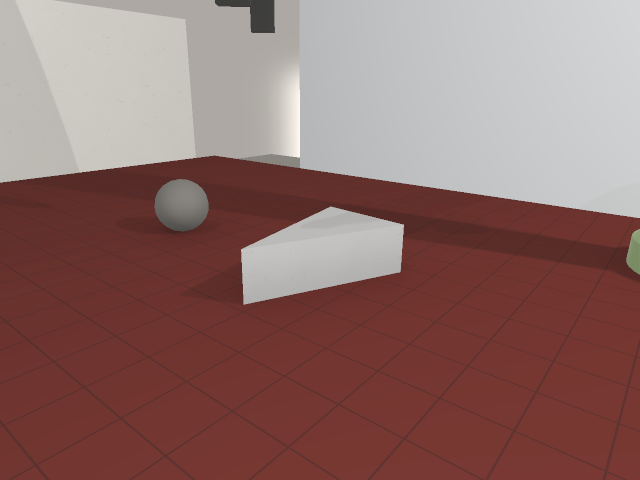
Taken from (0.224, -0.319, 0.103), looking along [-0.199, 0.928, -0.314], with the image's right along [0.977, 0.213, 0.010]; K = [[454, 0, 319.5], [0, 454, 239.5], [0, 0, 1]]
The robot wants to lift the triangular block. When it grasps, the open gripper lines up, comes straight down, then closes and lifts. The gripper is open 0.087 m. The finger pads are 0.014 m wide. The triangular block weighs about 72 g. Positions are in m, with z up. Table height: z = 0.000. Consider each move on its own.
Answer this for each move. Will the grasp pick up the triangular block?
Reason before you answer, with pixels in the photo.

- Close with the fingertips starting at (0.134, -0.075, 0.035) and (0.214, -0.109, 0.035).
Open fingertips: (258, 211) and (392, 239)
Their height above the table: 0.035 m
Way in: clear.
Between the pads: nothing. They close 0.006 m short of it.
Answer: No

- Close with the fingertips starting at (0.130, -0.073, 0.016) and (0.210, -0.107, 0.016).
Open fingertips: (253, 241) and (382, 274)
Their height above the table: 0.016 m
Way in: clear.
The fingers overlap it by 0.014 m from their tips.
Width at the pads: 0.031 m
Once gripped, the pads press on it about 15° from head-on.
Weight: about 72 g
Center of mass: (329, 248), 0.019 m horizontally from the middle of where it's gripped
The pads can hold that.
Answer: Yes

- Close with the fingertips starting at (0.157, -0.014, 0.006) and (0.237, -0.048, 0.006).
Open fingertips: (317, 231) and (432, 257)
Their height above the table: 0.006 m
Way in: clear.
Between the pads: nothing. They close 0.004 m to the side of it.
Answer: No
